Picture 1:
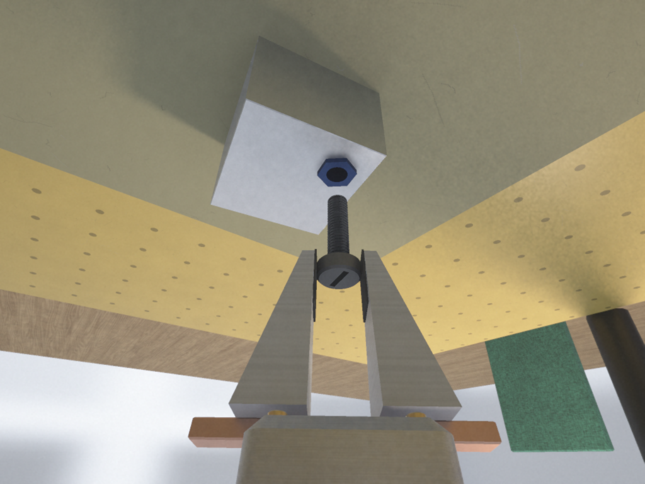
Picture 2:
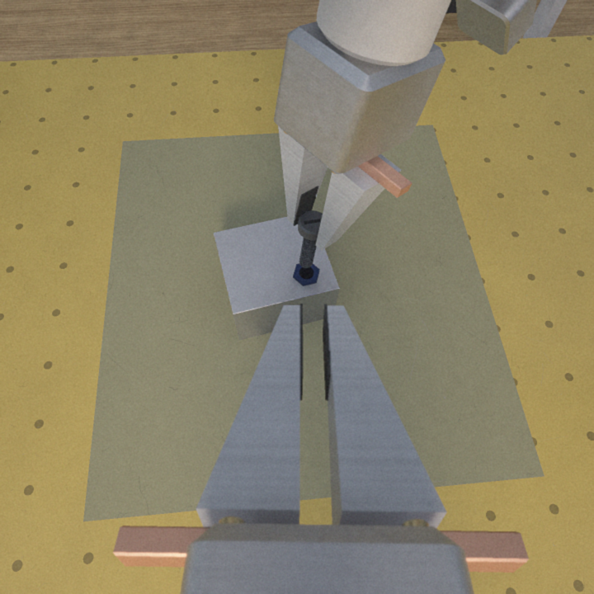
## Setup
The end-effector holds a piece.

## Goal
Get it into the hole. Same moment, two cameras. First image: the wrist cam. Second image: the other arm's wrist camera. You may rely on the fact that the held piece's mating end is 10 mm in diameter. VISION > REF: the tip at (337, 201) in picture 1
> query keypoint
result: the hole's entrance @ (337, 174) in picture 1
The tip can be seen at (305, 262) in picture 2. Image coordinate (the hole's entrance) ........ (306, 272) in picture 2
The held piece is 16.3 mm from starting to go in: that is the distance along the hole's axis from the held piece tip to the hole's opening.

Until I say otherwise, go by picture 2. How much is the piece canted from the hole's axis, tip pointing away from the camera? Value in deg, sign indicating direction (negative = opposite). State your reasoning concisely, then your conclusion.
If it were straight, the piece would be seen about 31° from end-on
It's seen about 35° from end-on
Its tail end leans 35 - 31 = 4° away from the camera, so its tip points towards the camera
=> -4
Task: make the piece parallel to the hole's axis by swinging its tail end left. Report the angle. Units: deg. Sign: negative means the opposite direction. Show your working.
Tip at (305, 262)
30 mm back along its center line: (311, 236)
If it were straight, that would be at (308, 238)
The difference has a component of 2.8 px right
At about 1.55 px/mm, that's 2.8 / 1.55 = 1.8 mm
Its tail end leans asin(1.8 / 30) = 3° that way, so its tip points left
=> 3
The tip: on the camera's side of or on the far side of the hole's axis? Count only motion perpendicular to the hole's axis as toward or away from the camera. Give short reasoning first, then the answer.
Picture 2: tip at (305, 262), hole at (306, 272)
Picture 1: tip at (337, 201), hole at (337, 174)
Let g be the gap along the axis, d the offset away from picture 2's camera, and s the offset to the right in picture 2
s ≈ -1.0 mm
In picture 2 it looks 7.0 mm out along the axis: 0.5 g + 0.87 d = 7.0
In picture 1 it looks 12.9 mm out along the axis: 0.72 g - 0.52 d - 0.45 s = 12.9
Solving: g = 16.3 mm, d = -1.3 mm
=> Camera's side
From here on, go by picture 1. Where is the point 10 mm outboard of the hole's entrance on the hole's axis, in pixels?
(337, 189)
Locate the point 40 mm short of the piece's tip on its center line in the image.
(338, 268)
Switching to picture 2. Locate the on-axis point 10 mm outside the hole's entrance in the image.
(307, 265)
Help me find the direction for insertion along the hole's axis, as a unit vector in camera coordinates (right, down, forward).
[-0.02, 0.45, 0.89]
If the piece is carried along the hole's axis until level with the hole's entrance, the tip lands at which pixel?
(304, 273)
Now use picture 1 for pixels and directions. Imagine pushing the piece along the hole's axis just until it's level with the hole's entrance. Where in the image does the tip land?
(337, 177)
